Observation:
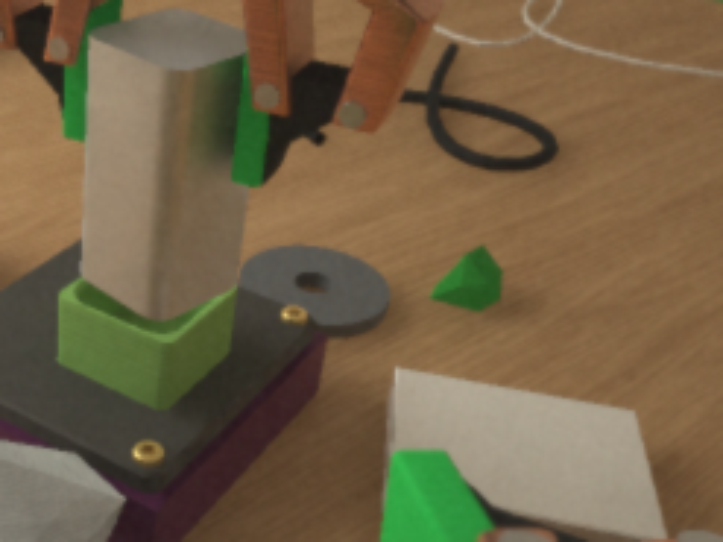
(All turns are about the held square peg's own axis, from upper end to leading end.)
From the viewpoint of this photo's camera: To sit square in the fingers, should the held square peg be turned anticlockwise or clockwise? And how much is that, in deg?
anticlockwise, 20°
